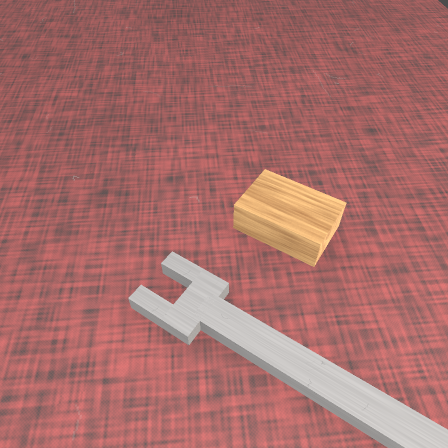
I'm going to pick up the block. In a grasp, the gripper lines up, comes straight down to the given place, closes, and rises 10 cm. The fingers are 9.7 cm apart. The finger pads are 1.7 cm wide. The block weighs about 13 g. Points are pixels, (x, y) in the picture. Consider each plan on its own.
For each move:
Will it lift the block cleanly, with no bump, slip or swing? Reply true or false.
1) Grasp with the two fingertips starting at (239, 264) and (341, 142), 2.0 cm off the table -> false
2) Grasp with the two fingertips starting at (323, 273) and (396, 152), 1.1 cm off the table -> false
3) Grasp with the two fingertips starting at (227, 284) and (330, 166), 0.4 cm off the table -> false
